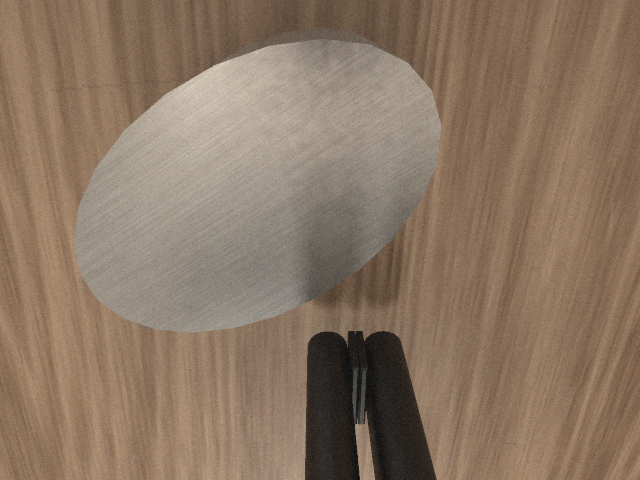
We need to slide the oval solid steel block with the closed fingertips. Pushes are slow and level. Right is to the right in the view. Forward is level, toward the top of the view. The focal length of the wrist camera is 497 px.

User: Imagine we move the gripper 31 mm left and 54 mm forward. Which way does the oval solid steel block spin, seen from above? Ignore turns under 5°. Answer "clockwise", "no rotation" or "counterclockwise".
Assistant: clockwise

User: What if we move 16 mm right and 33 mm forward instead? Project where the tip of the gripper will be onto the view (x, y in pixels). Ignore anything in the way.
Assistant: (428, 239)
